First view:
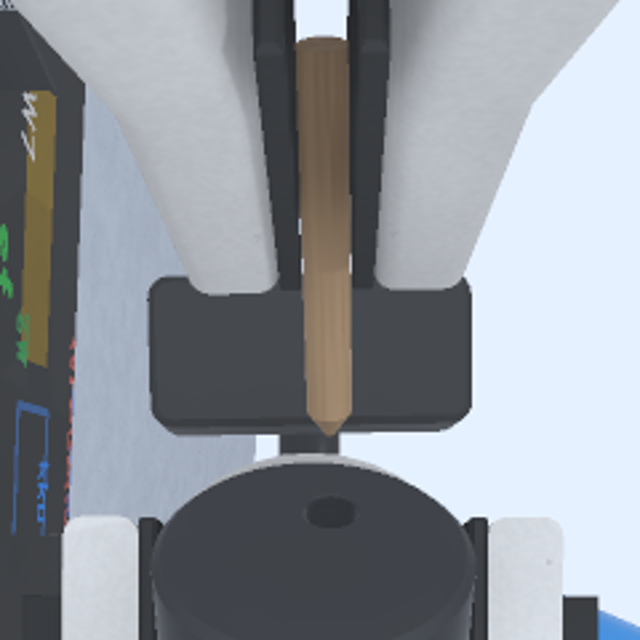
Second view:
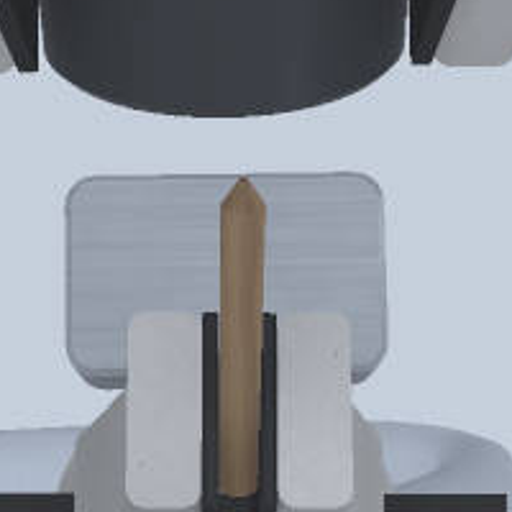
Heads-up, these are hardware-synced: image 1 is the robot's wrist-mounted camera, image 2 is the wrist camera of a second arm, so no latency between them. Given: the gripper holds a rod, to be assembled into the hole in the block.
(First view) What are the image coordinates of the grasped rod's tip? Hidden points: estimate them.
(329, 433)
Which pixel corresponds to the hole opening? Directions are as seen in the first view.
(330, 510)
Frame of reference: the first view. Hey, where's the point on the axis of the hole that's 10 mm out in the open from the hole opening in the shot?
(332, 431)
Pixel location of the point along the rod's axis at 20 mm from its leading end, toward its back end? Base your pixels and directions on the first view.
(325, 244)
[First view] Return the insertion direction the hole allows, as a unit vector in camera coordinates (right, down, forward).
[-0.01, 0.74, 0.67]
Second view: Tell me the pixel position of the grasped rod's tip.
(243, 179)
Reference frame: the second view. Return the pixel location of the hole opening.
(245, 76)
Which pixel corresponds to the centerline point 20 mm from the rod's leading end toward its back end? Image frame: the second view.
(240, 355)
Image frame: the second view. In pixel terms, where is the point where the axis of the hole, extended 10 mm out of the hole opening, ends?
(246, 178)
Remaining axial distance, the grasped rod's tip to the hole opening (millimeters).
11.1 mm
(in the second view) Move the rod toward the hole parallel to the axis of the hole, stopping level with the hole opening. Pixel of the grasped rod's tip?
(242, 67)
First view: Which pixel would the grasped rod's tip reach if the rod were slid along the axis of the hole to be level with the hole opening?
(328, 522)
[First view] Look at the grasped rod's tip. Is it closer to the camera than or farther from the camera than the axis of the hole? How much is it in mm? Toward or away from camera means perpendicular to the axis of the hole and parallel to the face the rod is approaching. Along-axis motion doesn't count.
2.1 mm closer
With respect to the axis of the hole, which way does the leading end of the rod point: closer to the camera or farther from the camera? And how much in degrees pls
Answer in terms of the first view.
1.2 deg closer
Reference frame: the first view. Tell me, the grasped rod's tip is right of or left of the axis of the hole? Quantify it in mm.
0.2 mm left
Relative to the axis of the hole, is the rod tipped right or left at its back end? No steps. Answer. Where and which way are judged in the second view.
left
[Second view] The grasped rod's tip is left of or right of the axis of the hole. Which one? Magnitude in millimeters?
0.3 mm left
